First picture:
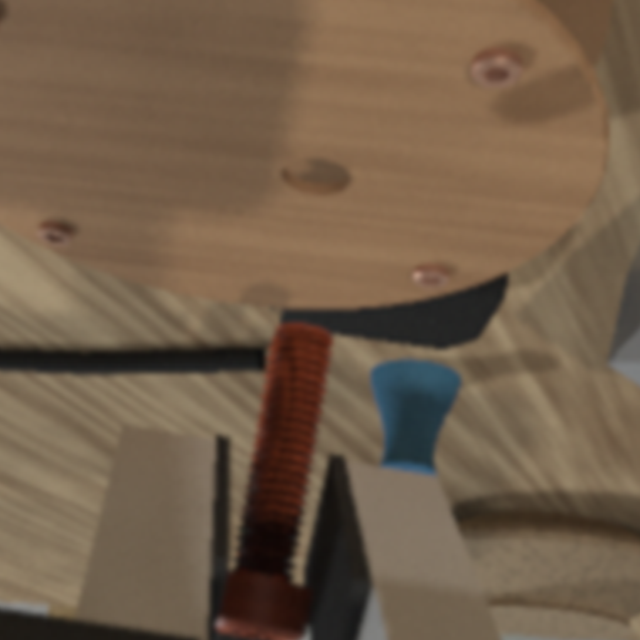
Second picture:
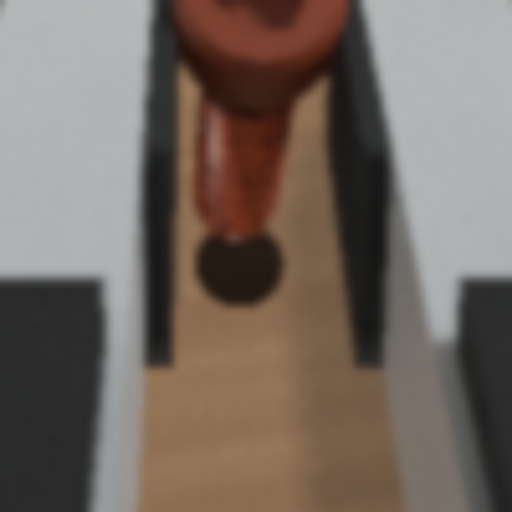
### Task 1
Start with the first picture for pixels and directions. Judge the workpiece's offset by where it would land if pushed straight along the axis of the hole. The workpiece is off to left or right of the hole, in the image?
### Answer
Right
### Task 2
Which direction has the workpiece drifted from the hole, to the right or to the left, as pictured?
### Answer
It has drifted to the right.
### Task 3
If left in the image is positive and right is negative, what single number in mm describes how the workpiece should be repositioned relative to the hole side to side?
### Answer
+1 mm
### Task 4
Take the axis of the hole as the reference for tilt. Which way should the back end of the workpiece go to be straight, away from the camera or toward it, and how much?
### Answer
Toward the camera, 4 degrees.
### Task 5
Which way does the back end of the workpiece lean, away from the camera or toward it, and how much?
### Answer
Away from the camera, 4 degrees.
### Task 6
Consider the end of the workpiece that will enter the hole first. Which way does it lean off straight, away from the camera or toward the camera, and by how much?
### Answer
Toward the camera, 4°
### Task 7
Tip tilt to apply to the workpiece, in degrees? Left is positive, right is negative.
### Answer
+3°
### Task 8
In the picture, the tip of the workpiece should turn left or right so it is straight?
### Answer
left
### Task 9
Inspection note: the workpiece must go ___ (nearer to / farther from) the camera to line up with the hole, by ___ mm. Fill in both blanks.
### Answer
Farther from, 1 mm
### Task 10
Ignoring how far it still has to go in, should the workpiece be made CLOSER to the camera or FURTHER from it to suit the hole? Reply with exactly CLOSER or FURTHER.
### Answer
FURTHER
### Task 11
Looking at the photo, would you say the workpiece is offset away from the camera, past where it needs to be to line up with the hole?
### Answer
No
